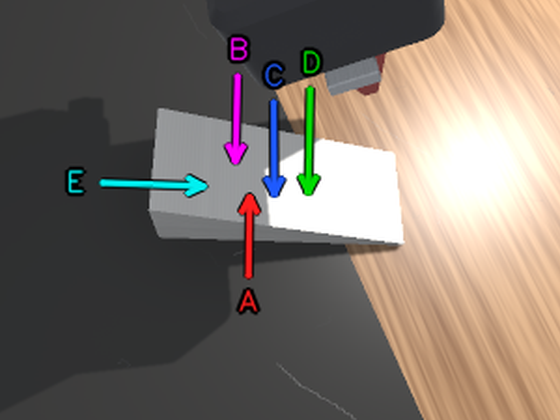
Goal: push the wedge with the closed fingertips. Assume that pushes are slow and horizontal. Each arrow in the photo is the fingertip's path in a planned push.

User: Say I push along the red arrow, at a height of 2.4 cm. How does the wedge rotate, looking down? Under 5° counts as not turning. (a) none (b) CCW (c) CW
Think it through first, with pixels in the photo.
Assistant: The push goes from (248, 275) to (249, 196).
In the photo, it goes mostly up.
The center of mass is at (247, 183). Projected to the push's height, it's at (249, 175).
The push's line passes through the center of mass.
Pushing up, through the center of mass, slides it with almost no turn.
Answer: a
